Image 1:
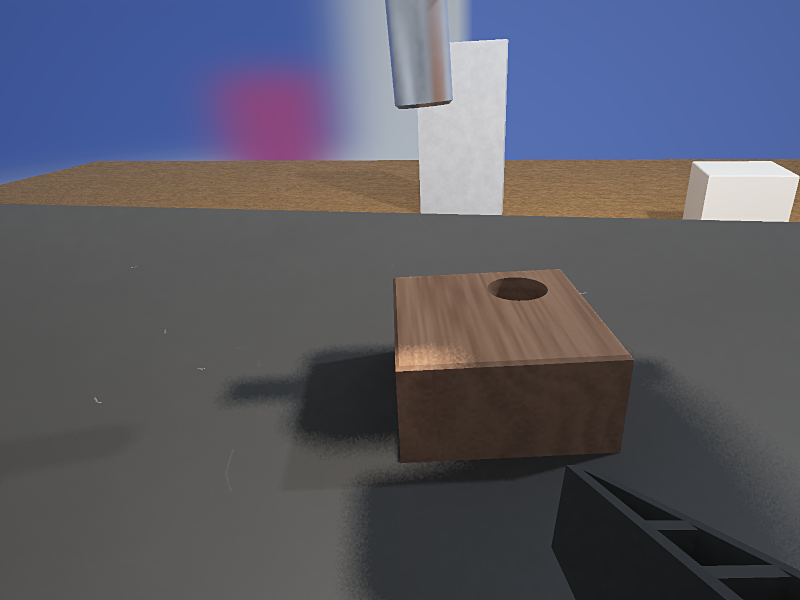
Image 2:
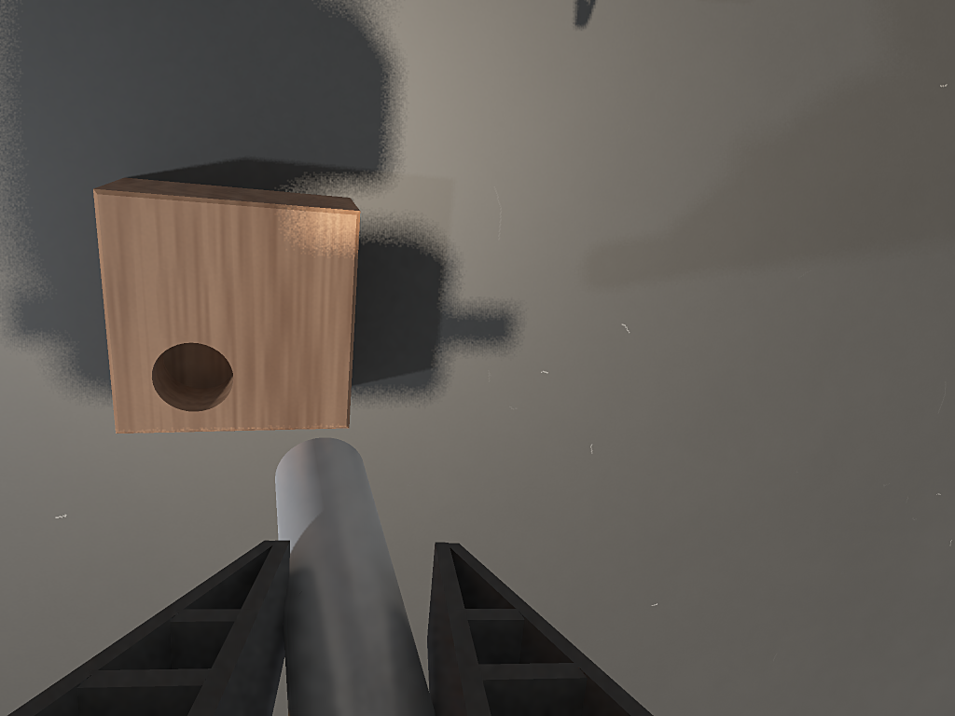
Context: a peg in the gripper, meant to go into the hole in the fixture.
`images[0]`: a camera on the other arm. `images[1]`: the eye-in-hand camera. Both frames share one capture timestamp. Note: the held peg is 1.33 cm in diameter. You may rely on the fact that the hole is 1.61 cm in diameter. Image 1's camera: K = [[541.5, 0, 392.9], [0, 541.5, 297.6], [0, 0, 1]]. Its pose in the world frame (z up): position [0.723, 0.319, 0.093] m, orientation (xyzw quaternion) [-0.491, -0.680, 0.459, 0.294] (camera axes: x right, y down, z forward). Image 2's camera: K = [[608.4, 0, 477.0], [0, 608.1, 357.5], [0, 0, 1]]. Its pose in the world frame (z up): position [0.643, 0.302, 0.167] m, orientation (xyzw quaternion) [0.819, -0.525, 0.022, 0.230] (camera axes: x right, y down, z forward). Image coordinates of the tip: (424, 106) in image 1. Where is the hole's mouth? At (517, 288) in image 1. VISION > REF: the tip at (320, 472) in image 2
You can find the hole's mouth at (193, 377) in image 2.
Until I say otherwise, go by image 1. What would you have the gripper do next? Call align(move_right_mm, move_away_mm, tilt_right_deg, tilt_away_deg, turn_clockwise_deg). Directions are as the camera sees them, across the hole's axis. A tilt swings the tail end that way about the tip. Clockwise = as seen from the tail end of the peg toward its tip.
align(23.3, 8.0, 3, -2, 0)
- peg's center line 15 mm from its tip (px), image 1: (418, 33)
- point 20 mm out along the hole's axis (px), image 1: (520, 216)
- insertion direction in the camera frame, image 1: [0.05, 0.91, 0.41]
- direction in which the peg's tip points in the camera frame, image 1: [0.10, 0.93, 0.36]
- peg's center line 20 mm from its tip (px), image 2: (335, 561)
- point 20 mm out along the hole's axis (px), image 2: (178, 418)
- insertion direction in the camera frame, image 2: [-0.28, -0.35, 0.89]
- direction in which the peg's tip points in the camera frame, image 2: [-0.32, -0.40, 0.86]
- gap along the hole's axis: 48 mm
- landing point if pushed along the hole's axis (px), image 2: (310, 360)
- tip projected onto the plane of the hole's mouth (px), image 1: (429, 299)
